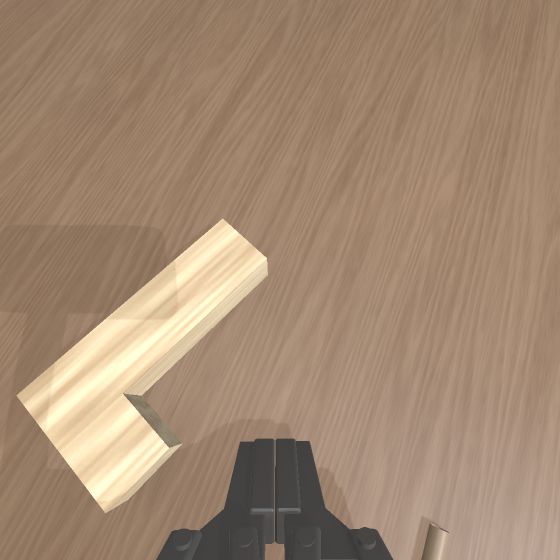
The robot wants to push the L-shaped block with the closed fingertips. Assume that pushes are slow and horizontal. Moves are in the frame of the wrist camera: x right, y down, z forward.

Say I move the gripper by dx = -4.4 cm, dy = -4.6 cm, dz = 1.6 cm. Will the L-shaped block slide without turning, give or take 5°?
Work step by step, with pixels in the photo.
The push goes from (274, 452) to (163, 316).
In the photo, it goes mostly up.
The center of mass is at (152, 349).
The push's line passes right of the center of mass.
Pushing up, right of the center of mass, turns it counterclockwise.
Answer: No
